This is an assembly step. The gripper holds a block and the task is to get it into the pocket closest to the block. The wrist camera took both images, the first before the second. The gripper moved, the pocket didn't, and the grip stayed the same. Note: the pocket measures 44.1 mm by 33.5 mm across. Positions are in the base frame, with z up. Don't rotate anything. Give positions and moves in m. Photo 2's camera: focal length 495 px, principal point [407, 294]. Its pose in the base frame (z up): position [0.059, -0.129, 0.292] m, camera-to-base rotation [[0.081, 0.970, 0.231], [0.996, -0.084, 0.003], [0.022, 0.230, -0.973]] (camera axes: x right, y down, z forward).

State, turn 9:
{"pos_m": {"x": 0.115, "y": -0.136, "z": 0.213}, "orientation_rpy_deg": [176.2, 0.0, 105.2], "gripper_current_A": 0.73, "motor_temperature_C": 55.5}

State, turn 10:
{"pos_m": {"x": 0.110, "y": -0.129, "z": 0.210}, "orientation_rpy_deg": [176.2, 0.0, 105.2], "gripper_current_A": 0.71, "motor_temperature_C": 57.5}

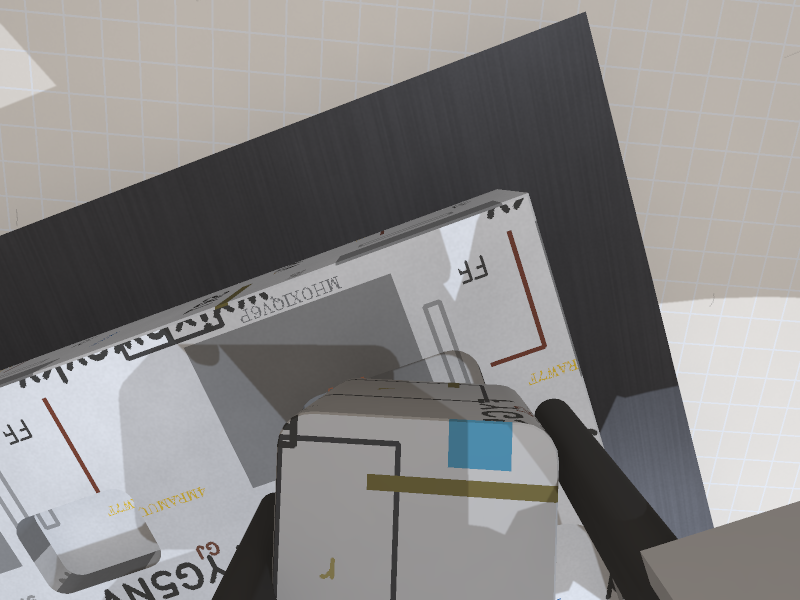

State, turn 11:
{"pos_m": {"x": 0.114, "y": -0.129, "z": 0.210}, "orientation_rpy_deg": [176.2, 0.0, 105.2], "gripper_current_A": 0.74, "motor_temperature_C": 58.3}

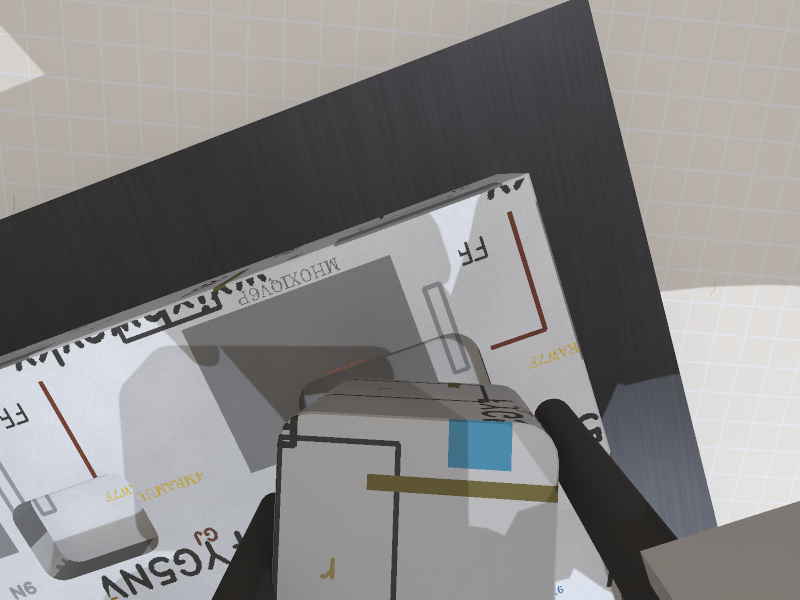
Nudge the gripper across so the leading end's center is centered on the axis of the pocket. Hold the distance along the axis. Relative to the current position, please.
{"x": -0.003, "y": -0.004, "z": 0.000}
